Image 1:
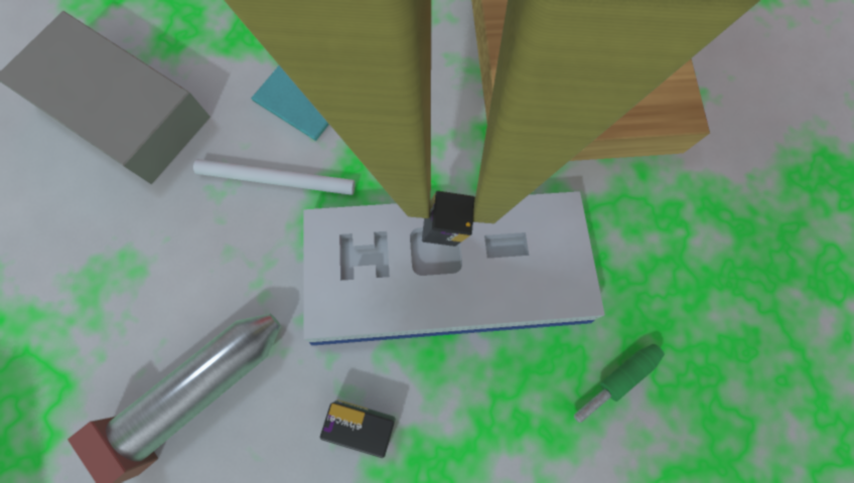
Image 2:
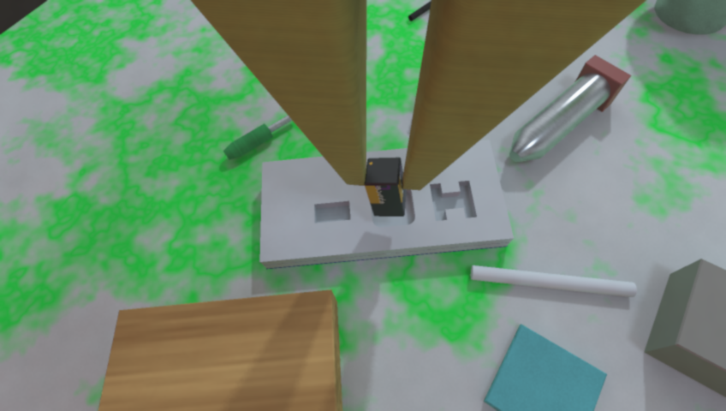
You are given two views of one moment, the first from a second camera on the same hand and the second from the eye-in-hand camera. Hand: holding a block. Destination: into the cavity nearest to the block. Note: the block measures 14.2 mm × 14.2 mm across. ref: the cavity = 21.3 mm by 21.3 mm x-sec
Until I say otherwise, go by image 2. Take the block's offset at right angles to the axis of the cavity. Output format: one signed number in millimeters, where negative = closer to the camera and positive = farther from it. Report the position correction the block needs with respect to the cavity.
5.2
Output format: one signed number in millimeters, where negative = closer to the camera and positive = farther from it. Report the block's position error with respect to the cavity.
-5.2
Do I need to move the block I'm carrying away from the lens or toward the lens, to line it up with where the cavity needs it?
I need to move it away from the lens.
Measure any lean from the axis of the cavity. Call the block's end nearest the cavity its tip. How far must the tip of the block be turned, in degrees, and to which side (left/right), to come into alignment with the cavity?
8 degrees, left
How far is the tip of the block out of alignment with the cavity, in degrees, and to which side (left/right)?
8 degrees, right
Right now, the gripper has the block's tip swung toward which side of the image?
Right
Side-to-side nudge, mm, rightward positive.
1.0 mm
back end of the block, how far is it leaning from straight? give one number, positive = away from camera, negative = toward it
+8°
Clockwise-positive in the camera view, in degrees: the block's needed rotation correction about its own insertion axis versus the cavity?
-10°
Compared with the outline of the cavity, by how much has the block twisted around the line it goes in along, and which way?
Clockwise, 10°.
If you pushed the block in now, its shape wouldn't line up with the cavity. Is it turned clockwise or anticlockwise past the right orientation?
It's turned clockwise past it.
